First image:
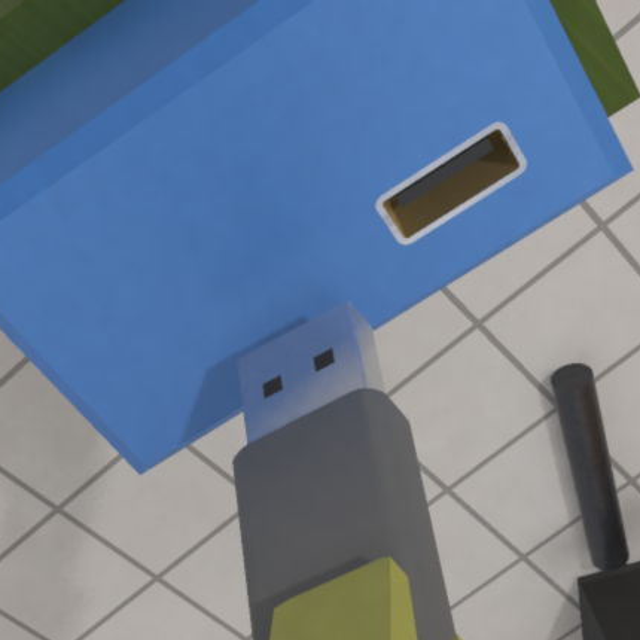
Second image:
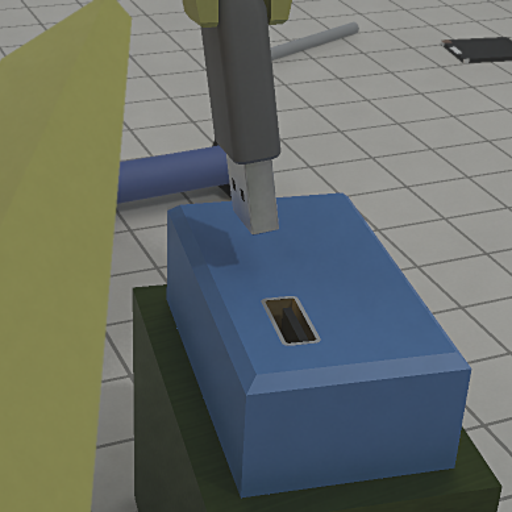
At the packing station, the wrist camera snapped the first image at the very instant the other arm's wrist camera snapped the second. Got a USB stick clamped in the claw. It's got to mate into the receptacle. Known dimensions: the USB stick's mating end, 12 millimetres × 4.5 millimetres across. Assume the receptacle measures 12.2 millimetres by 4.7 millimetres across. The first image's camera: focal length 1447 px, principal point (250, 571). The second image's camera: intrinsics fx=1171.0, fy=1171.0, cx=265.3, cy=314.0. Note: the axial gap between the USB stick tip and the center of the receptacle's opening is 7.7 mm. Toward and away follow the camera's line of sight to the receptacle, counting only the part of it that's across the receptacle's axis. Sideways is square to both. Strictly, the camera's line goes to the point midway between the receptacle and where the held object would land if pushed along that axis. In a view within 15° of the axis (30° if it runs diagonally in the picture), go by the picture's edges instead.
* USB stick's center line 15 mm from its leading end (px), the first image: (324, 466)

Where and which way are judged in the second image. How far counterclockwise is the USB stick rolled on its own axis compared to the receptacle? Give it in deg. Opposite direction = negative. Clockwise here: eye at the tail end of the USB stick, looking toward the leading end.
1

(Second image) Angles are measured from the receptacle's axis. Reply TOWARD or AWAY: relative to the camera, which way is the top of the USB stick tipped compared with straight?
AWAY

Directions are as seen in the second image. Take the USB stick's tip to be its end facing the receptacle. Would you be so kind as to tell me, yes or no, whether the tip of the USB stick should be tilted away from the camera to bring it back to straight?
Yes
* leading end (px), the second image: (255, 220)

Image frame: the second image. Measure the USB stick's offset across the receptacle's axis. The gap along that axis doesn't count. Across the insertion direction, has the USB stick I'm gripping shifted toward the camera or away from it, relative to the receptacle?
It has shifted away from the camera.
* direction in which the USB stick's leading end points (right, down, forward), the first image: [-0.09, -0.79, 0.61]
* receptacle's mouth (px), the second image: (290, 320)
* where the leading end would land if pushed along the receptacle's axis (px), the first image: (290, 298)
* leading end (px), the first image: (303, 343)

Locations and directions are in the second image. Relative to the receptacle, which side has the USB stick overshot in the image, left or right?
Left
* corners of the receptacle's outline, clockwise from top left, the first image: (380, 203), (498, 126), (521, 166), (405, 240)
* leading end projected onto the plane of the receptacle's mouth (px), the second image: (253, 262)

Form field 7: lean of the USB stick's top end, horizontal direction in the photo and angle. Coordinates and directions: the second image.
Left, 9°

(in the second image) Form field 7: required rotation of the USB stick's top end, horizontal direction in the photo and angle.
Right, 9°
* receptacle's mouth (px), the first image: (450, 184)
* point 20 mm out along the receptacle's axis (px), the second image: (299, 201)
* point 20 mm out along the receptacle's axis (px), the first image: (511, 301)
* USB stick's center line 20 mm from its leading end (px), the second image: (241, 98)

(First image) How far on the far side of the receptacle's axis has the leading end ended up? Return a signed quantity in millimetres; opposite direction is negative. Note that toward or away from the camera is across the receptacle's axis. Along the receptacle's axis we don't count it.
4

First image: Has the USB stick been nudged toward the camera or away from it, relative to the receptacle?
Away from it
